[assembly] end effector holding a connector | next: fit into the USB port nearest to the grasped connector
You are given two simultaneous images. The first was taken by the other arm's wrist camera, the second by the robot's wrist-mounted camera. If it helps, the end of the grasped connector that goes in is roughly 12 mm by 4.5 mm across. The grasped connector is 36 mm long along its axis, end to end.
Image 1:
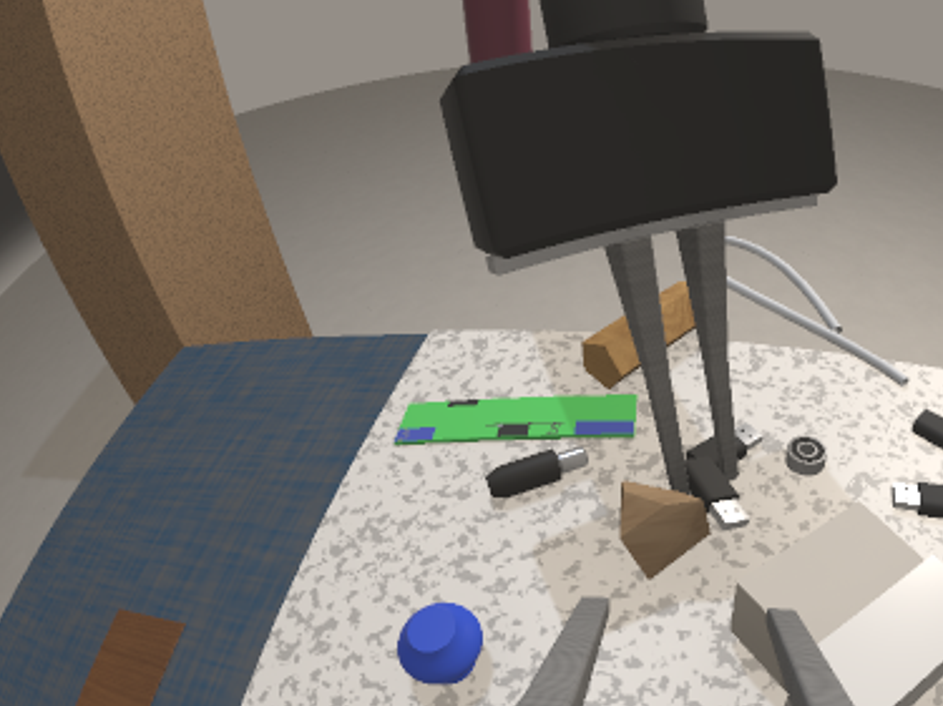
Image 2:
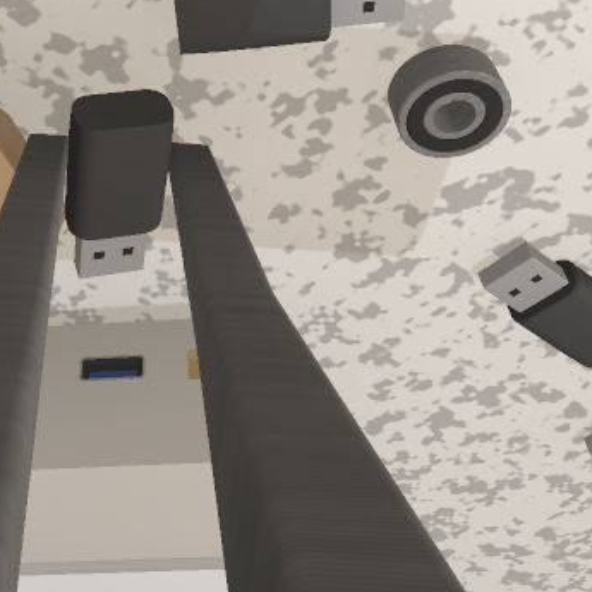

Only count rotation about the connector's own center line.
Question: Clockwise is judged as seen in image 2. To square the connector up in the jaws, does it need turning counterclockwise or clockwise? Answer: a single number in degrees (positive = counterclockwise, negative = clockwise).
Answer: -15.5
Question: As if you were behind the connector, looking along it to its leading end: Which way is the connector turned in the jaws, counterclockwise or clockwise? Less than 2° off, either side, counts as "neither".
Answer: counterclockwise
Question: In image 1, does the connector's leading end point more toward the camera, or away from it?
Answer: toward
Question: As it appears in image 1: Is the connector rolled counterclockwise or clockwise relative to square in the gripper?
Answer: clockwise
